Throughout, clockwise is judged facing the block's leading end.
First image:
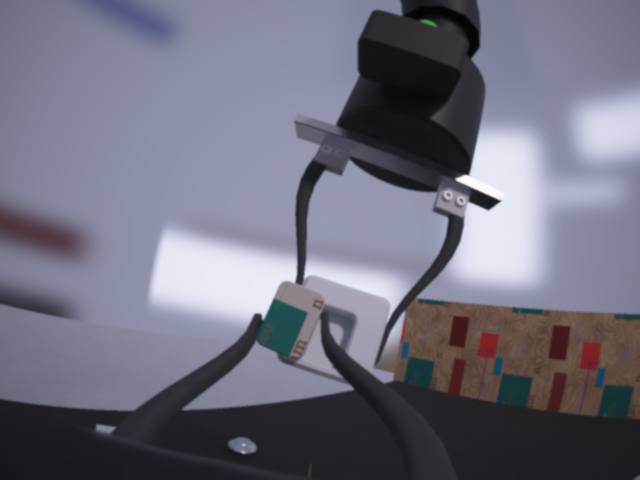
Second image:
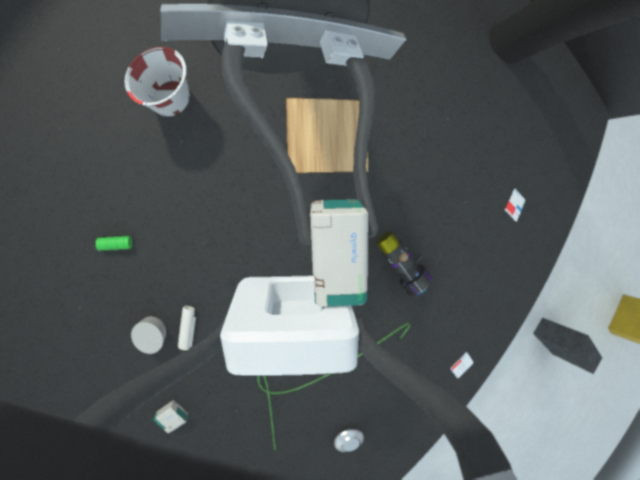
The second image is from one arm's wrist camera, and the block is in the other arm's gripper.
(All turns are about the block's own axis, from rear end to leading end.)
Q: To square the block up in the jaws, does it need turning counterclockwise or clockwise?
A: clockwise
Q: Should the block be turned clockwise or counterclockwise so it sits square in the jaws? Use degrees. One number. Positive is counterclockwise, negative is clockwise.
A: -24
